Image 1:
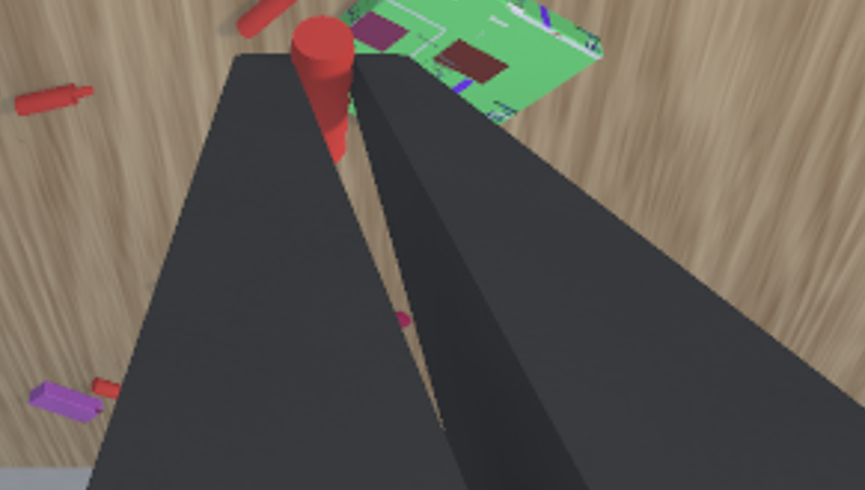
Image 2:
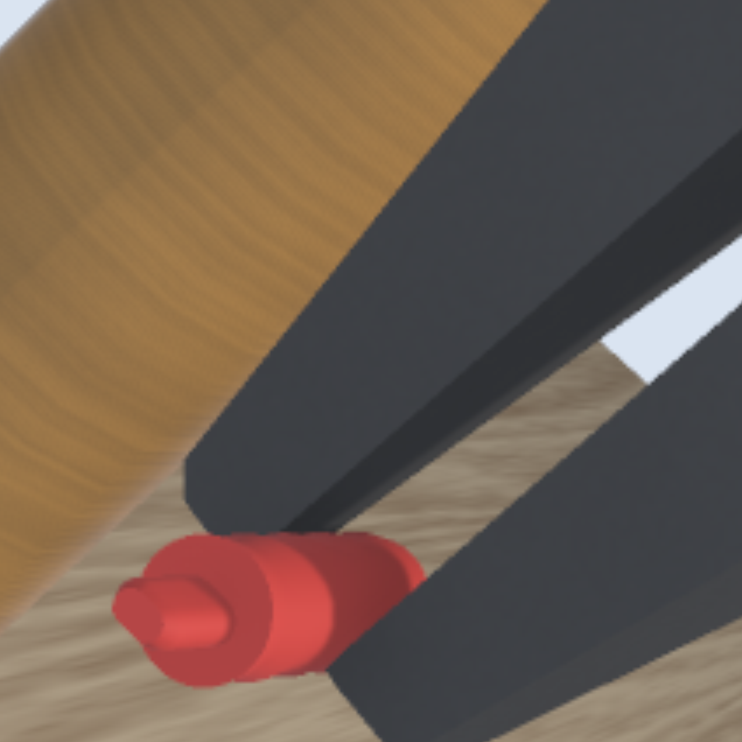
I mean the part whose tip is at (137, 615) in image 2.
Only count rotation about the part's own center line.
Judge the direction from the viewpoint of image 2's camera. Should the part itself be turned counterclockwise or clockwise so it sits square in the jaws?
Clockwise
